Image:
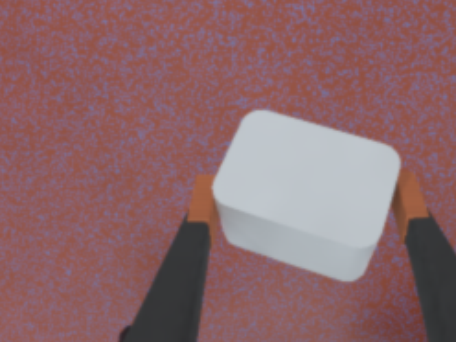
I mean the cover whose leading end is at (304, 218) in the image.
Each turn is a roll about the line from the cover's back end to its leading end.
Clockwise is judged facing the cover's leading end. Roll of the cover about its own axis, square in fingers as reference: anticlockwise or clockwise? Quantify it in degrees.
20.2° anticlockwise
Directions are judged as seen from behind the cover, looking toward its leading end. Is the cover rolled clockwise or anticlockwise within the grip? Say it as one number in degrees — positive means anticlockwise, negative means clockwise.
-20.2
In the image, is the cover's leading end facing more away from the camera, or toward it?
Away
